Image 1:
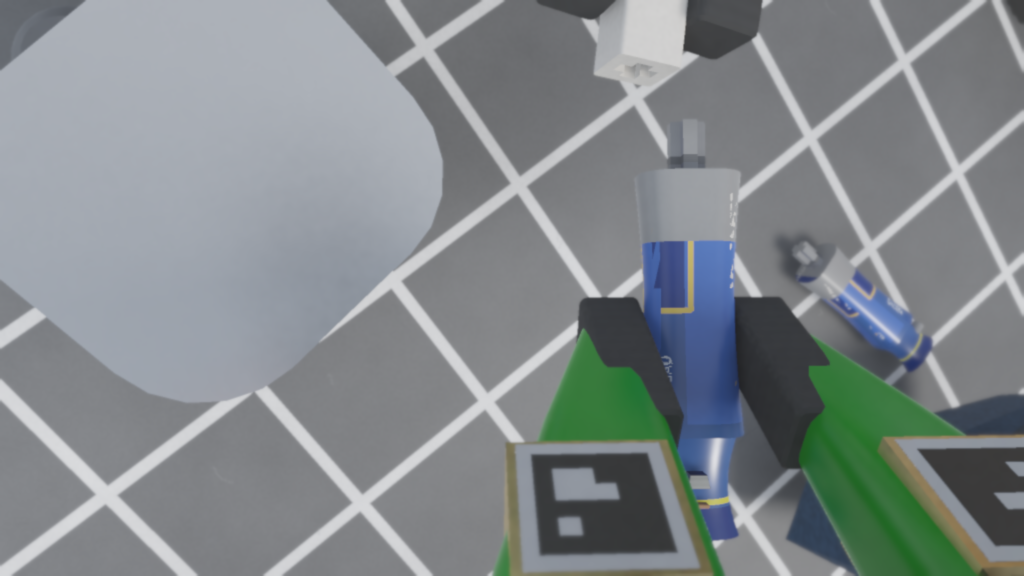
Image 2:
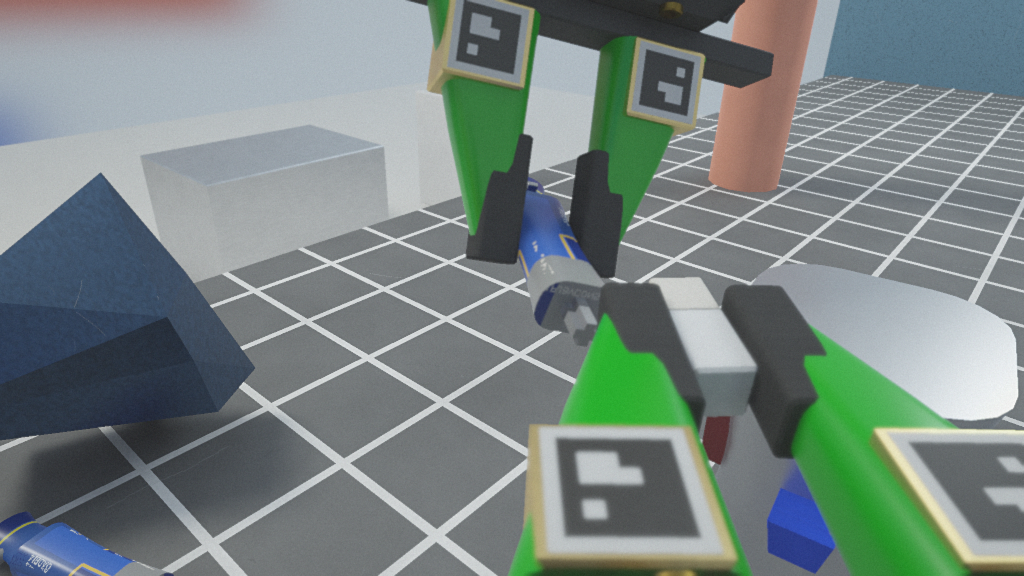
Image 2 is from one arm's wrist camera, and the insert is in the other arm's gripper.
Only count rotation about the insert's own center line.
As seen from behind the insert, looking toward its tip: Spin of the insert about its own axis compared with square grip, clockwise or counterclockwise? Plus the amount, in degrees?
counterclockwise, 3 degrees
